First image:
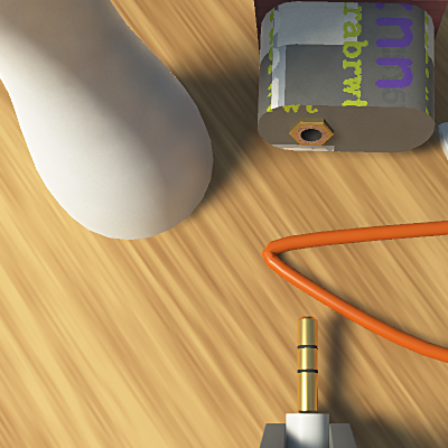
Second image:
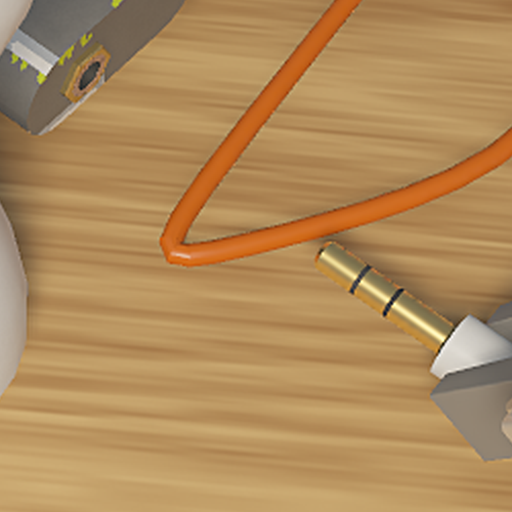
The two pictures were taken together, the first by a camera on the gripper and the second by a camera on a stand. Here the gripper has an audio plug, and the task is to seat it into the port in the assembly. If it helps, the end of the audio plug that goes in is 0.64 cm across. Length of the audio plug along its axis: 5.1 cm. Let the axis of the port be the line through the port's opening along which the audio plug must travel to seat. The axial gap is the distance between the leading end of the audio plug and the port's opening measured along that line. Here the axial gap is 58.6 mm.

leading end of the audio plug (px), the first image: x=307, y=317
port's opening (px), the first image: x=311, y=135
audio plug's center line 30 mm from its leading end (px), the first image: x=307, y=413
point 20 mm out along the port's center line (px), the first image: x=310, y=194
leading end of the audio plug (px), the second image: x=320, y=251
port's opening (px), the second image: x=89, y=75
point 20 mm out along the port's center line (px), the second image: x=166, y=129
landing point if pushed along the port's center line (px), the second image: x=88, y=87
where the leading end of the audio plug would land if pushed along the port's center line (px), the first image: x=311, y=142

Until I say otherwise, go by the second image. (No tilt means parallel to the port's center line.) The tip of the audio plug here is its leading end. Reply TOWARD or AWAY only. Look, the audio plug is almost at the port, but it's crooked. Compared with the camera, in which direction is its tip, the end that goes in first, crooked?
TOWARD

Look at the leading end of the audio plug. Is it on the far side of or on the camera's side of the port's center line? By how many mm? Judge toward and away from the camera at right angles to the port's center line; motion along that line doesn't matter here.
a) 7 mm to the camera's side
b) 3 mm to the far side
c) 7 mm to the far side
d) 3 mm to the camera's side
b

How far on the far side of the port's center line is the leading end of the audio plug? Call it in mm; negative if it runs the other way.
3

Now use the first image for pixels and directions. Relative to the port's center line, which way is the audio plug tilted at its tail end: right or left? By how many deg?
right, 1.3°
